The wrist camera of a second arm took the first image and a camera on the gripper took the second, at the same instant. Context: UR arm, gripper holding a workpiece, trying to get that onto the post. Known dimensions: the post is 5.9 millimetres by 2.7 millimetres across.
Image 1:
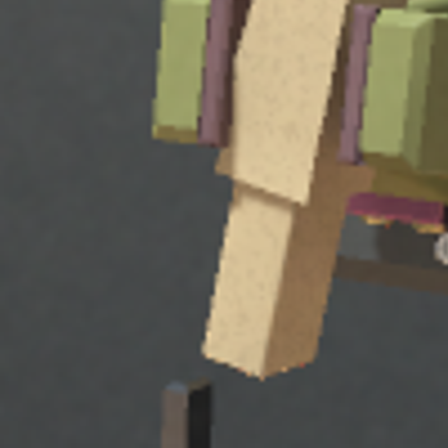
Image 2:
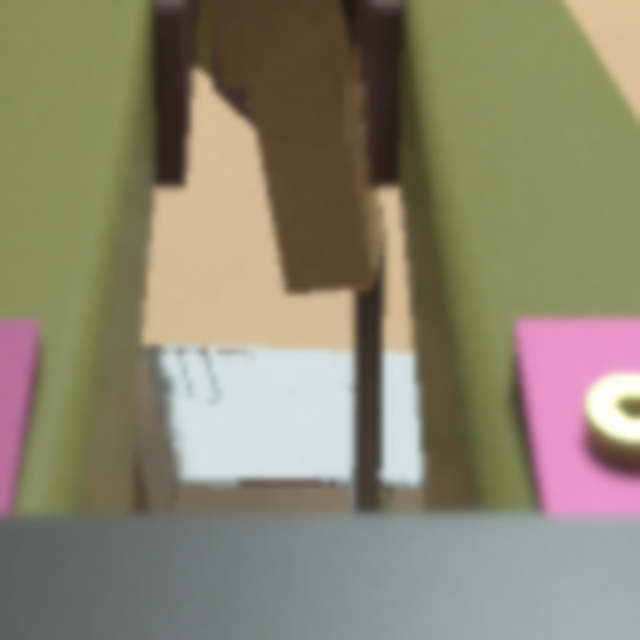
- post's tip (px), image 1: (189, 379)
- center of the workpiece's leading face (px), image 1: (258, 358)
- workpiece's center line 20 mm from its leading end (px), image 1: (295, 177)
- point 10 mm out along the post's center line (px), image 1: (193, 283)
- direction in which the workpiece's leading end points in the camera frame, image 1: [-0.22, 0.90, 0.38]
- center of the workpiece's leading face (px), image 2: (336, 262)
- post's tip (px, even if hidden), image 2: (369, 216)
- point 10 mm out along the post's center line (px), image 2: (371, 113)
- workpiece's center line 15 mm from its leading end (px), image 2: (307, 100)
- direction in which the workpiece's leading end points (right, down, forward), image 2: [0.17, 0.95, 0.26]
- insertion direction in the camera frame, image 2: [0.00, 0.96, 0.29]
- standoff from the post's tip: 0.8 mm
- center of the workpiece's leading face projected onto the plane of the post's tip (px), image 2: (336, 271)
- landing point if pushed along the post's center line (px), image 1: (258, 366)
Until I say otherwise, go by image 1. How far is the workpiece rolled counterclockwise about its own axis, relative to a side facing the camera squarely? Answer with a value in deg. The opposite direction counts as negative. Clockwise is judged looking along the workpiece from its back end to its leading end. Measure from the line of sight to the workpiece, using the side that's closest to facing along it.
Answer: -30
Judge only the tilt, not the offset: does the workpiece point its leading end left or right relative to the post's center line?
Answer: left
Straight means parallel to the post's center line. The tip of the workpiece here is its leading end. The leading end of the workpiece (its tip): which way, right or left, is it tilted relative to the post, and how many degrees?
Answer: Left, 8°
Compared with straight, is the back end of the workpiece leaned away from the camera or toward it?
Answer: Toward the camera
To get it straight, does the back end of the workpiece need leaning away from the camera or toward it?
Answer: Away from the camera
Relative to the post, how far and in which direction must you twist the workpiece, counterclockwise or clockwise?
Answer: Twist it 8° counterclockwise.
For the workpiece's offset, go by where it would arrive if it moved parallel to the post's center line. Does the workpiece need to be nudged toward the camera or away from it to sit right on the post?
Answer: Toward it
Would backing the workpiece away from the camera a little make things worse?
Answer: Yes
